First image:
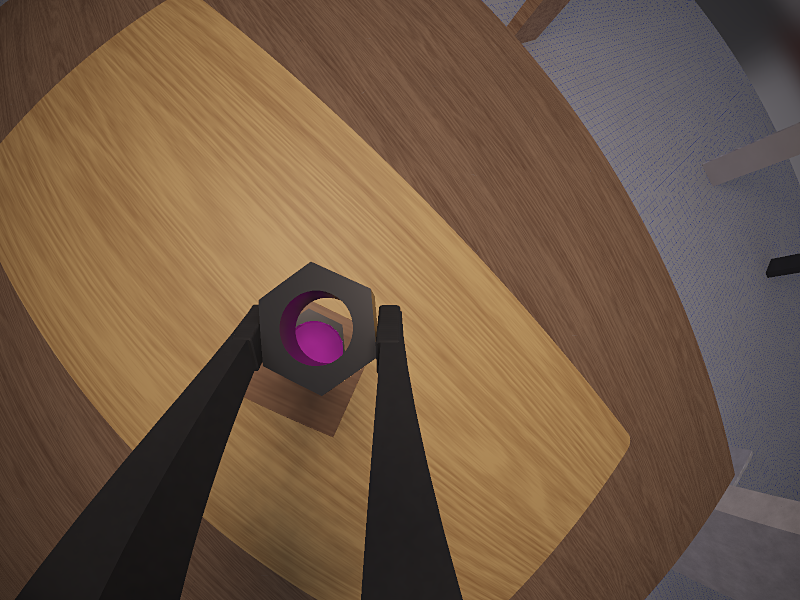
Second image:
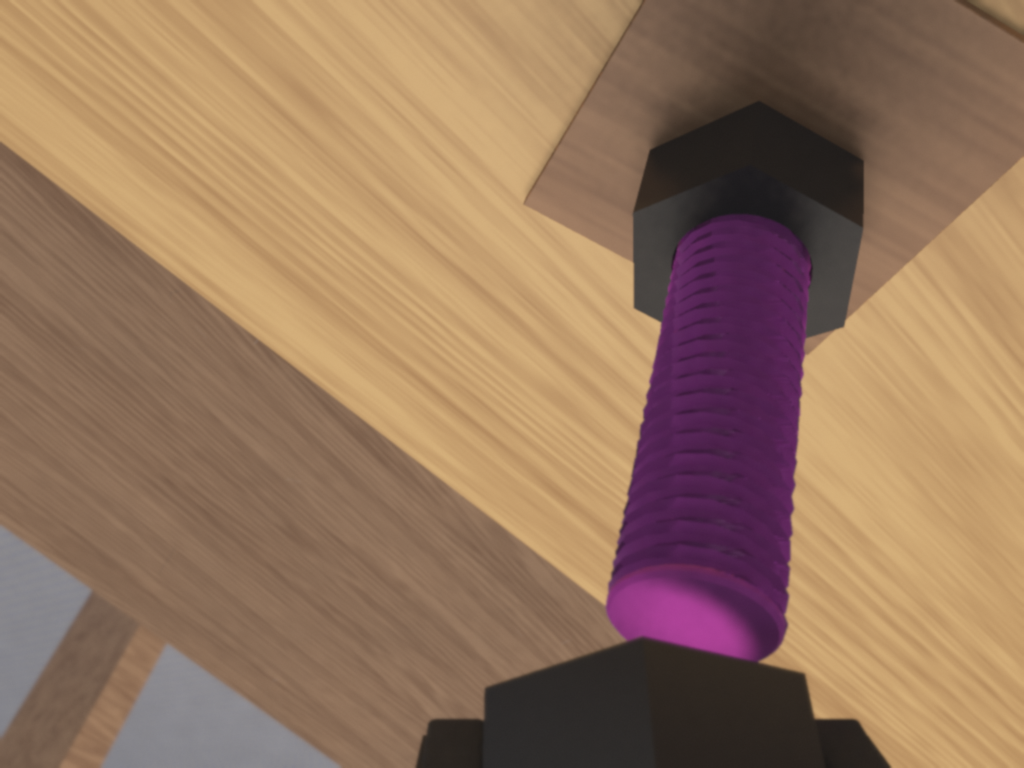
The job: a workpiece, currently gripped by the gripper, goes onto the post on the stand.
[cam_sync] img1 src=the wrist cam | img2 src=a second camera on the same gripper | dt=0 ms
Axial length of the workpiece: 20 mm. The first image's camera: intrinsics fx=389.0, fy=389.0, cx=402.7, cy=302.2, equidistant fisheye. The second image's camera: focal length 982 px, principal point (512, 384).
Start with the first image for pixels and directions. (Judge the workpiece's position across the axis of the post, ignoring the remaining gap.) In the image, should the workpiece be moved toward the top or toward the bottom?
Bottom
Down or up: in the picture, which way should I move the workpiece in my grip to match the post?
down
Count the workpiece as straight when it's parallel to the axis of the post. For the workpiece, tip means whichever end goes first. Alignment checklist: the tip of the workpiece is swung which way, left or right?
right
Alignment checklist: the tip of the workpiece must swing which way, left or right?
left
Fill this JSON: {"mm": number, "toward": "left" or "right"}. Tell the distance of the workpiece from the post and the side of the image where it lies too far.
{"mm": 4.2, "toward": "right"}
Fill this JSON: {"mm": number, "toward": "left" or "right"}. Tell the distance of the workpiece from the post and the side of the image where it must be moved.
{"mm": 4.2, "toward": "left"}
